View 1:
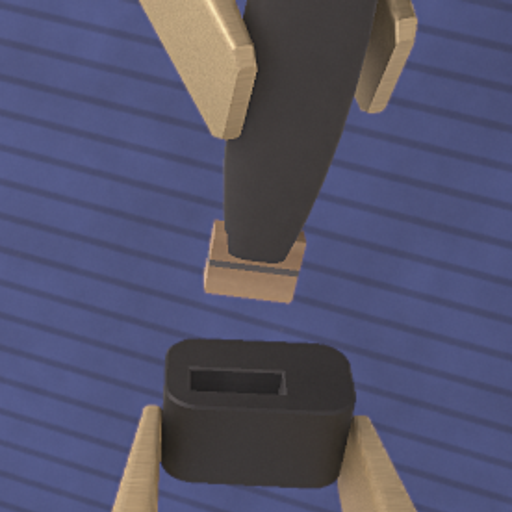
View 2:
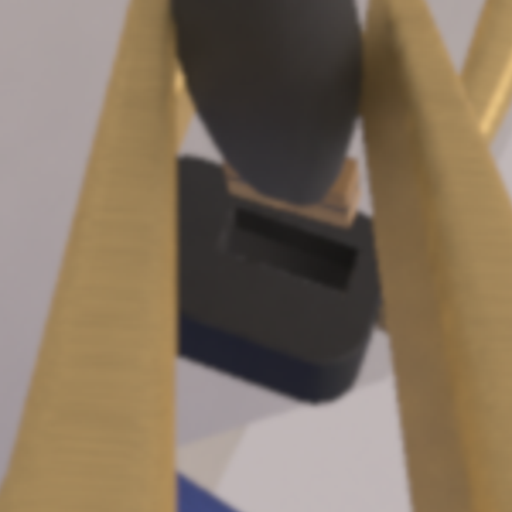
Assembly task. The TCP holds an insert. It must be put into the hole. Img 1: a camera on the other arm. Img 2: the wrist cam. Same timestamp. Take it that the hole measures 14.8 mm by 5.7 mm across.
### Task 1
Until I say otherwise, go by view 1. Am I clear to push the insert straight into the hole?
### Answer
Not yet. Swing the insert's back end 6° to the left and 4° toward the viewer, pivoting on its tip. Then slide it straight in.

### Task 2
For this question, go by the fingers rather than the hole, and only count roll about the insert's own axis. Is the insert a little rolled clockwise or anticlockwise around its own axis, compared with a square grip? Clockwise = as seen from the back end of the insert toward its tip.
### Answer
clockwise
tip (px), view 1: (246, 291)
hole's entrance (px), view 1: (236, 380)
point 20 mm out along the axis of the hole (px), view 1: (248, 270)
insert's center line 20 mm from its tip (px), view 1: (275, 162)
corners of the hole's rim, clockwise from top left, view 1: (190, 367), (282, 371), (284, 393), (190, 389)
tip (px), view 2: (295, 194)
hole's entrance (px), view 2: (289, 247)
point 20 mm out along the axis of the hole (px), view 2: (299, 176)
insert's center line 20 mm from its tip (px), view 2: (281, 117)
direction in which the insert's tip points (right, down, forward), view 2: [0.20, 0.45, 0.87]
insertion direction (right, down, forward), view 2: [0.09, 0.47, 0.88]
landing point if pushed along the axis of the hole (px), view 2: (287, 250)
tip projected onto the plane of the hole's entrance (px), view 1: (236, 378)
